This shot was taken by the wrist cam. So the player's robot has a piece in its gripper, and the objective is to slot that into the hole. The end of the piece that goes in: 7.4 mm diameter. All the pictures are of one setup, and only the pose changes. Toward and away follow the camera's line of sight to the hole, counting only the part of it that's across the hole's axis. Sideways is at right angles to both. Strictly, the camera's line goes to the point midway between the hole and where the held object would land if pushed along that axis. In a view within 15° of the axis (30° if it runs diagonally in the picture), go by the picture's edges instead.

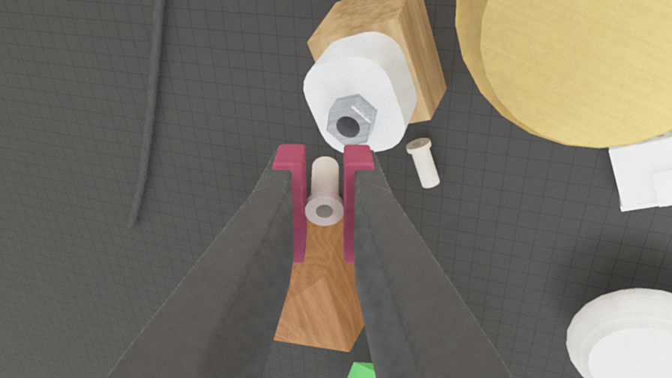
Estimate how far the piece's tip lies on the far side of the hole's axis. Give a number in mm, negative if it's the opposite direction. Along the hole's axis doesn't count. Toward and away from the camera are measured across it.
0.0
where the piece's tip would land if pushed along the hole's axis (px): x=347, y=127
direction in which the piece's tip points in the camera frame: [0.00, -0.63, 0.78]

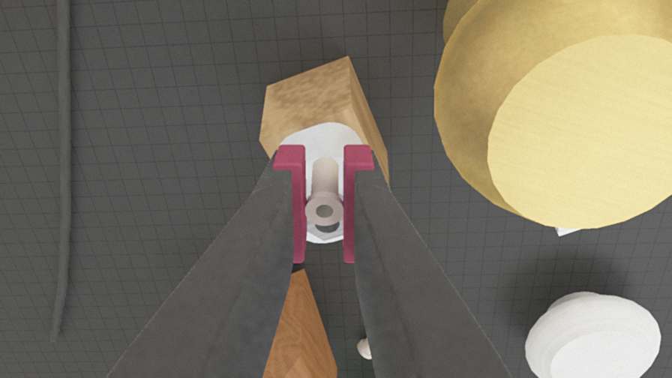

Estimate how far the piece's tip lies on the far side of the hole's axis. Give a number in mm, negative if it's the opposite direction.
-23.1
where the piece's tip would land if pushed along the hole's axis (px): x=325, y=163
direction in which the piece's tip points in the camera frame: [0.00, -0.63, 0.78]

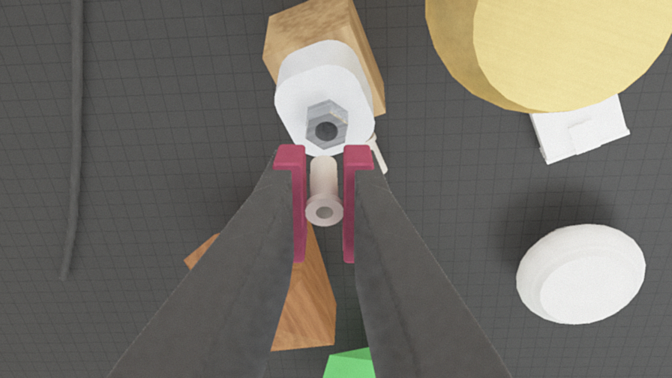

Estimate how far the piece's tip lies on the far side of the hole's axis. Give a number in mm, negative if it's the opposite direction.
-7.9
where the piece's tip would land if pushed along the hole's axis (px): x=325, y=110
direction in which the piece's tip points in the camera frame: [-0.03, -0.68, 0.74]

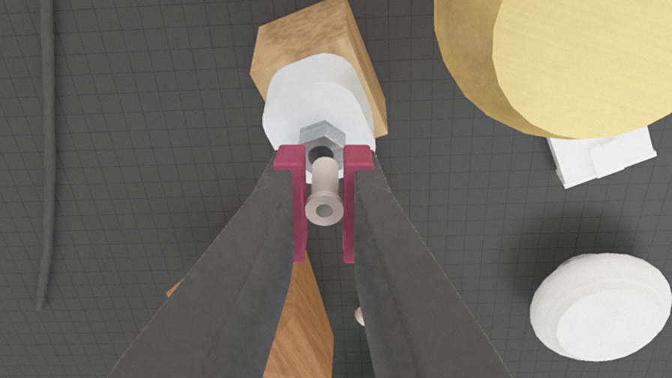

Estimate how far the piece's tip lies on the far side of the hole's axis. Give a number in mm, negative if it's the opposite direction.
-0.8
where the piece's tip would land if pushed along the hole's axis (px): x=325, y=154
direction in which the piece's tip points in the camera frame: [0.00, -0.61, 0.79]

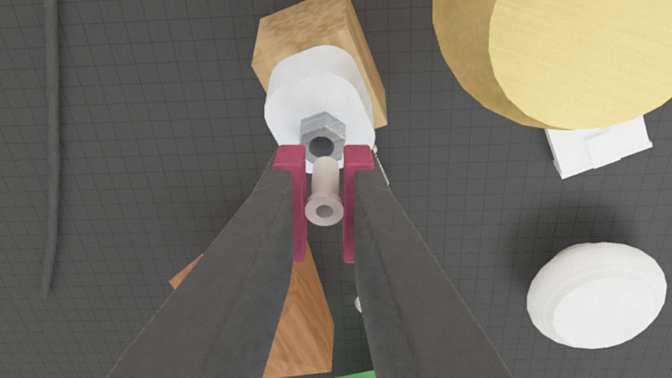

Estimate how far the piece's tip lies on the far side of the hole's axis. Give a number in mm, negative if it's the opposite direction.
-0.9
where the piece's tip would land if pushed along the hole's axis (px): x=326, y=144
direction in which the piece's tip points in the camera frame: [0.01, -0.63, 0.78]

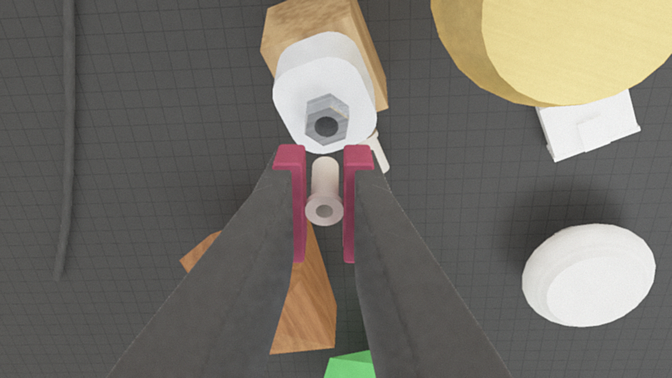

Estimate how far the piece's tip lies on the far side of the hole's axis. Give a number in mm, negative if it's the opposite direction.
-1.9
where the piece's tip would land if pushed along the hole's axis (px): x=326, y=121
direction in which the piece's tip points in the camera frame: [0.00, -0.63, 0.78]

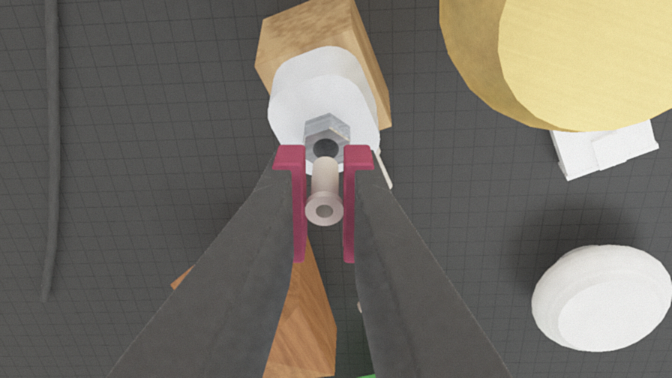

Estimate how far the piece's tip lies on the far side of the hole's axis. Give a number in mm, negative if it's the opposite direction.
0.0
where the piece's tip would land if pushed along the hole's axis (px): x=325, y=149
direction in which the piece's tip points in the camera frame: [0.00, -0.63, 0.78]

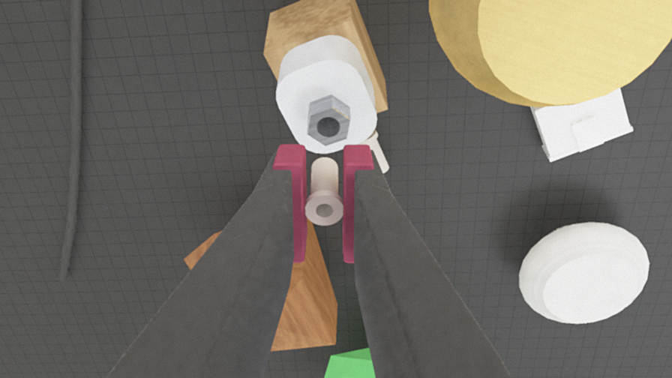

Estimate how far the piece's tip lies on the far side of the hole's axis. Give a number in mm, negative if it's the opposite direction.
-4.5
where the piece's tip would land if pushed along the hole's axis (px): x=325, y=115
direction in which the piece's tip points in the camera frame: [-0.01, -0.60, 0.80]
